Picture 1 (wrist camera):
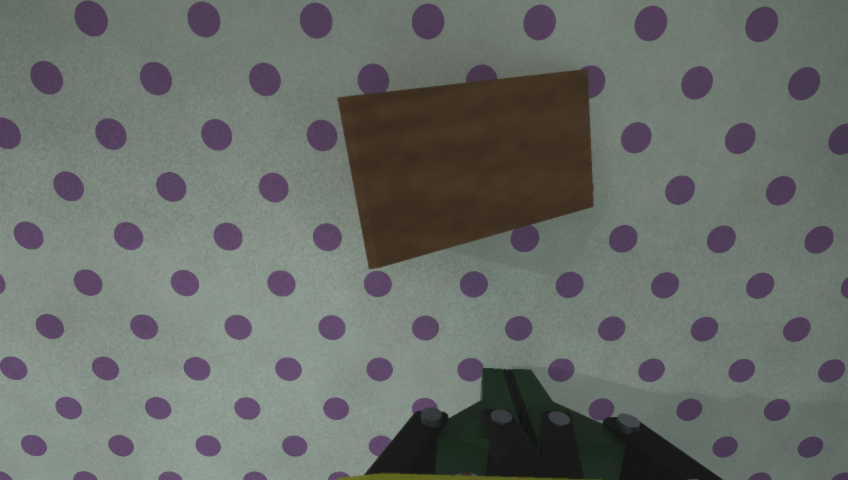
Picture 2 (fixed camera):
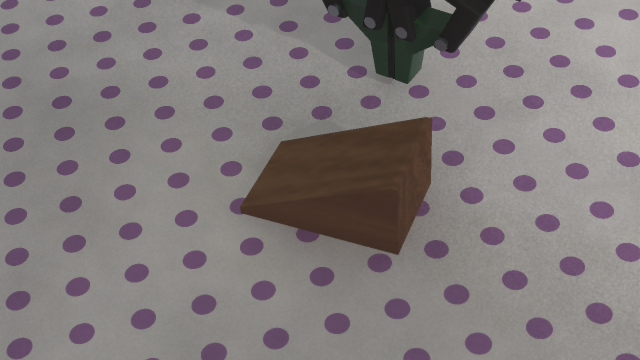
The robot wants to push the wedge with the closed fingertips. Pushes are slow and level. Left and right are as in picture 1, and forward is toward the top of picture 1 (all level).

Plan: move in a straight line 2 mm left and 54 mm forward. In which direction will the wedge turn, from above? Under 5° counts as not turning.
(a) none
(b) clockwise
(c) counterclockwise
c

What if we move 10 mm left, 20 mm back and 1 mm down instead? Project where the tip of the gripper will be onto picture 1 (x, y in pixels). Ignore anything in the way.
(467, 447)
